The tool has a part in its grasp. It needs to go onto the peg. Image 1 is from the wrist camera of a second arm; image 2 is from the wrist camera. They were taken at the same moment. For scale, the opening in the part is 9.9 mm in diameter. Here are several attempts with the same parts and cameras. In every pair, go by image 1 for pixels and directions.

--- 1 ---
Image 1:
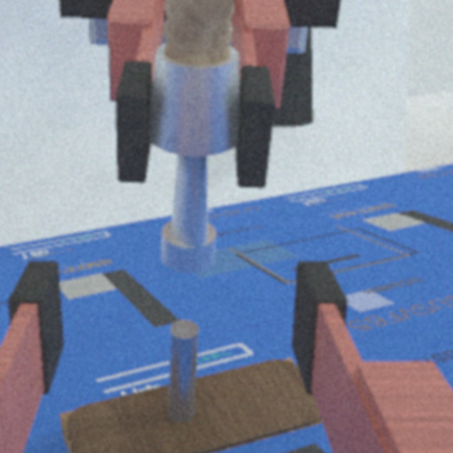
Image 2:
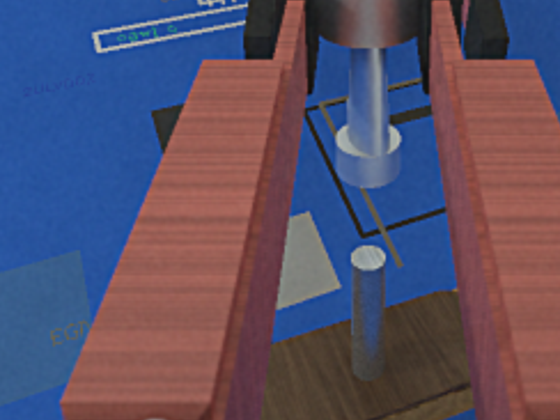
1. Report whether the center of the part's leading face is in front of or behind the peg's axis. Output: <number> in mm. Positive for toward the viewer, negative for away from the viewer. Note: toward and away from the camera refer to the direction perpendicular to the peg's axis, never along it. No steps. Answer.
0
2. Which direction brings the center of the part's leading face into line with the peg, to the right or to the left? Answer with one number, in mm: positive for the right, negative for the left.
0
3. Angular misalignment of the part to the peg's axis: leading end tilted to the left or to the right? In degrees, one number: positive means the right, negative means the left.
0
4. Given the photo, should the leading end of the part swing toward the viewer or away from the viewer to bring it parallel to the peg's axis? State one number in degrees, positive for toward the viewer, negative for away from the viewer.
0
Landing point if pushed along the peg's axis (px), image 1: [184, 328]

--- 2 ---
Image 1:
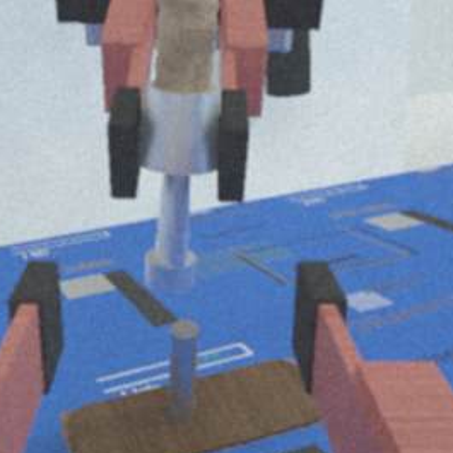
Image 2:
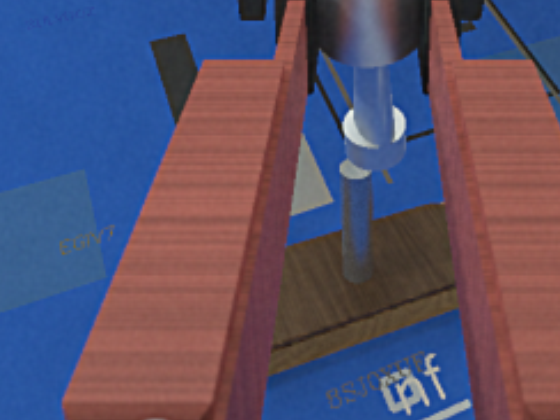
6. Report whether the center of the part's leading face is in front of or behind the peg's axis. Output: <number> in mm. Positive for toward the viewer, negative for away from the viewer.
-8
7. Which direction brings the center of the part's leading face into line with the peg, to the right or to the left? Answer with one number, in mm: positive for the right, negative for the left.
5
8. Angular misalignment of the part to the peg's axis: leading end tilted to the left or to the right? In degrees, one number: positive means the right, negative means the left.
-2
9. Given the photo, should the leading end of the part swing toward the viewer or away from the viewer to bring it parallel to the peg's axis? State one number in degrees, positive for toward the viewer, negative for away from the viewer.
-10
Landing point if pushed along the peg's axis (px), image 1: [168, 313]

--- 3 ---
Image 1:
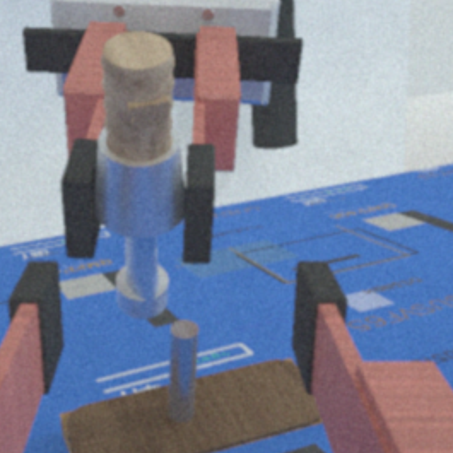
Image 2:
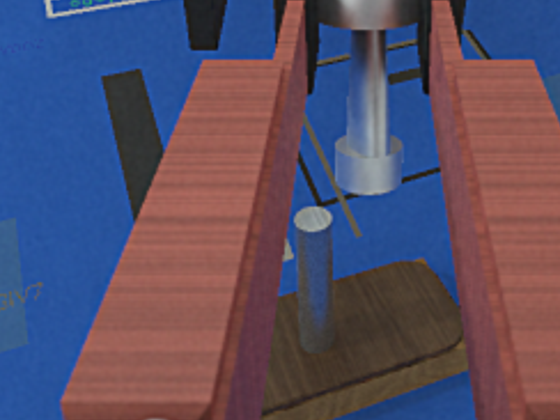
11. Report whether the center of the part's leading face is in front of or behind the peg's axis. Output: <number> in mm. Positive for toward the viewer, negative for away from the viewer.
-1
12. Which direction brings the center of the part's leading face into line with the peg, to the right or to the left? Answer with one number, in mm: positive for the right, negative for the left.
14
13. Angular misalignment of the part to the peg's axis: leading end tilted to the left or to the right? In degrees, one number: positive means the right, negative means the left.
0
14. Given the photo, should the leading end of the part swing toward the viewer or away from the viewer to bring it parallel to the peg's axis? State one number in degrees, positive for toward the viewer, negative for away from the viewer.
12
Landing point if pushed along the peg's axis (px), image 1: [142, 326]

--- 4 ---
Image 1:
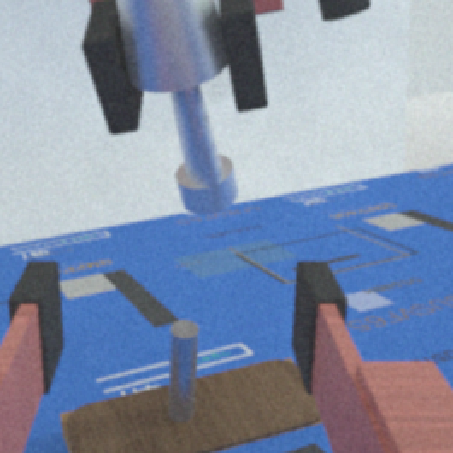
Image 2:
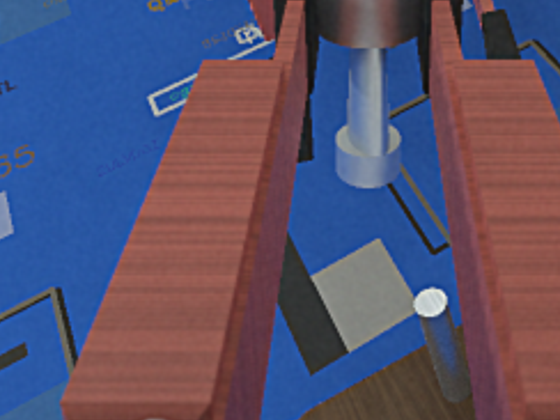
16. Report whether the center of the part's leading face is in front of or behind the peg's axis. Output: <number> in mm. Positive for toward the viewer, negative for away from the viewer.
1
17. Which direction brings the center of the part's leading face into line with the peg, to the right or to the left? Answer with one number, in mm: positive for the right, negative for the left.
-5
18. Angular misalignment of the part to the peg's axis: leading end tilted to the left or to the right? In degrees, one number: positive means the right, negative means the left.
14
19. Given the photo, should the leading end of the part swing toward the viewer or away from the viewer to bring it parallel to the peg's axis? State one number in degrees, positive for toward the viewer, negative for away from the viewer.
7
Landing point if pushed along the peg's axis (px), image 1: [201, 332]

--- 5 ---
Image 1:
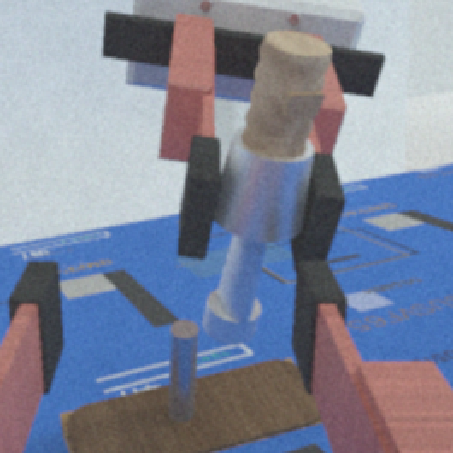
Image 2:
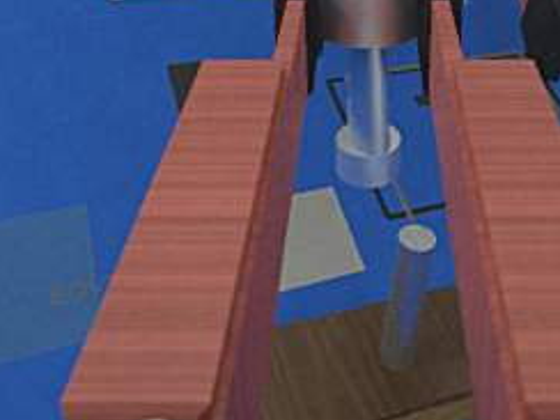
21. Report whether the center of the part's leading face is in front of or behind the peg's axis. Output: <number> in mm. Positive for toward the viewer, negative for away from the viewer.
10
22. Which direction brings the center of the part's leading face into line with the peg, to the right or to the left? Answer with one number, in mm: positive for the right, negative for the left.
-14
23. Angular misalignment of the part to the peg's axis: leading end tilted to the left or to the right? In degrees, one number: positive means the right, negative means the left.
-6
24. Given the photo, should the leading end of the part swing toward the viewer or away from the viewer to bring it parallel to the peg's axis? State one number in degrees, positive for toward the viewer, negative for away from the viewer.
0
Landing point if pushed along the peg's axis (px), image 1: [226, 353]
